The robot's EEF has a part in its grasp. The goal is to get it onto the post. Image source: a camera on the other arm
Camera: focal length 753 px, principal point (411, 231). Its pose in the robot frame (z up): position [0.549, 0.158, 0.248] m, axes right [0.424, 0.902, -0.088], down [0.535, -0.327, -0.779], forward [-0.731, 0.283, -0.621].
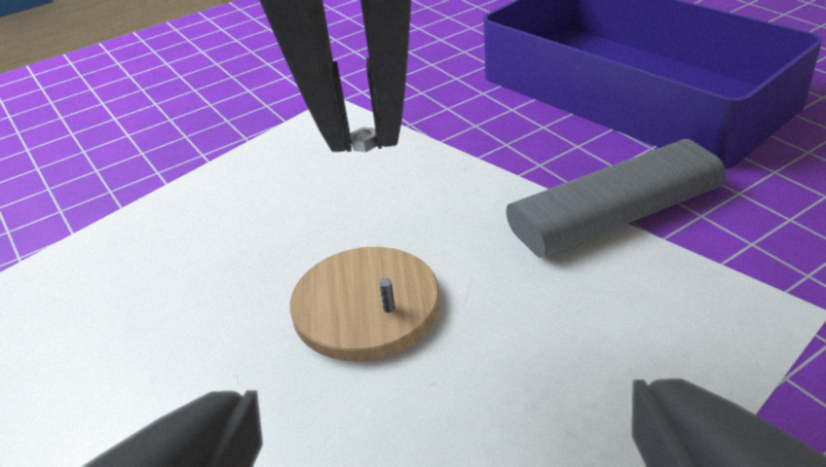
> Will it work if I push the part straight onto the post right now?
No. Tilt the part's top 5 degrees right, pivoting on its bottom. Then guide it straight on.
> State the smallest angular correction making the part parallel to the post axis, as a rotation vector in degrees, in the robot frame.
[-5, 2, 0]
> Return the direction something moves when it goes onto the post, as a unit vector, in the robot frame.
[0.00, 0.00, -1.00]
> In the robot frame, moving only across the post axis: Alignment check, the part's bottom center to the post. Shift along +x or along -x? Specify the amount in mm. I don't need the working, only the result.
0.2 mm -x
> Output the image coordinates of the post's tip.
(385, 281)
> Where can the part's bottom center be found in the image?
(365, 145)
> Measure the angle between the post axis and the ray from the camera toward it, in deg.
48
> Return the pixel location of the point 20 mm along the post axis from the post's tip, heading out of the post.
(380, 247)
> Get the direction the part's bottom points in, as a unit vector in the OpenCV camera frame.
[0.18, 0.76, 0.62]
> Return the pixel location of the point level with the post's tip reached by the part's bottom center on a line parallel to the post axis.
(385, 281)
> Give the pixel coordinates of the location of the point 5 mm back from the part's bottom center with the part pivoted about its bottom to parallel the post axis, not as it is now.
(363, 134)
